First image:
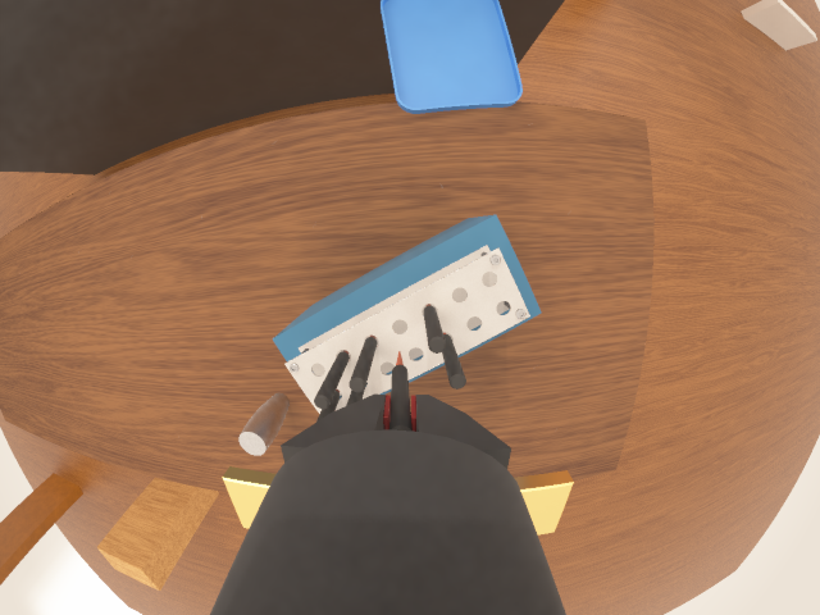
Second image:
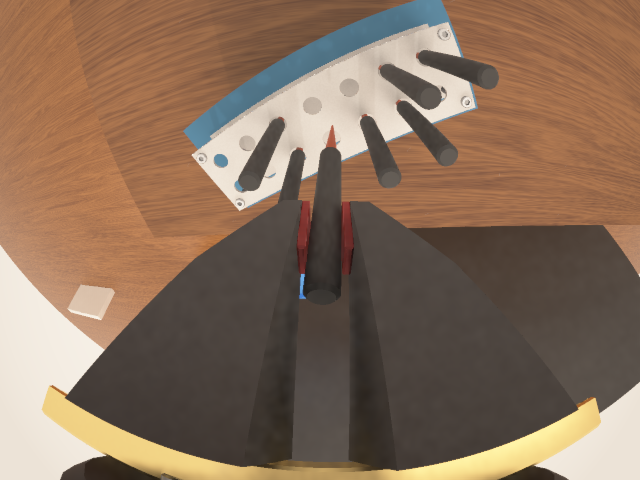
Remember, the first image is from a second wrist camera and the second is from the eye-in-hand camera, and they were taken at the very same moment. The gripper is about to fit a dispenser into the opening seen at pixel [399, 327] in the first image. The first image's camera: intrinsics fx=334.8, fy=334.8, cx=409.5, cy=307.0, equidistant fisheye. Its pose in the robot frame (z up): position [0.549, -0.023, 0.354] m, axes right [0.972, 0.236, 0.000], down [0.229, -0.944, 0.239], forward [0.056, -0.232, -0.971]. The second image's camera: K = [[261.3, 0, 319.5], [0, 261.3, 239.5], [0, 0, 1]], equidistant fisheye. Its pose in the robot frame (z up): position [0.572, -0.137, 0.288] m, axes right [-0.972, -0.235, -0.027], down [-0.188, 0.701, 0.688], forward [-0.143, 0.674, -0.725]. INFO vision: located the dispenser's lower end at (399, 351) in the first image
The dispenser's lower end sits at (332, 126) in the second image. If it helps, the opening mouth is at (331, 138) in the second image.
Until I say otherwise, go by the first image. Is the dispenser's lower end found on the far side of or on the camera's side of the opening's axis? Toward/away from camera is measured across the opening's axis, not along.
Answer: Far side
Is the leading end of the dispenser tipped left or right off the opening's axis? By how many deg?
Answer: 2° left
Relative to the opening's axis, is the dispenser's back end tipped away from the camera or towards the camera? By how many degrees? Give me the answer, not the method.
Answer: 3° towards
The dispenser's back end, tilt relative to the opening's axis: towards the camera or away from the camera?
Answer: Towards
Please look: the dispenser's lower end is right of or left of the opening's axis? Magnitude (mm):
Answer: 1.1 mm right
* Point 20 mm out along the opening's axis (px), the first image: (398, 337)
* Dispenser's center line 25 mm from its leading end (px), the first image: (399, 366)
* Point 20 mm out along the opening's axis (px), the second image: (332, 153)
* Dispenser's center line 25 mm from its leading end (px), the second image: (331, 147)
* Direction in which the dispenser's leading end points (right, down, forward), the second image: [0.06, -0.72, 0.69]
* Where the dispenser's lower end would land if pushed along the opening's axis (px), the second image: (332, 118)
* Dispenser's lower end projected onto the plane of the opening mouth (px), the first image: (400, 344)
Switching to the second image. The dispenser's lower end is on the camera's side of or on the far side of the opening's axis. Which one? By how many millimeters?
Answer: 11.7 mm to the camera's side
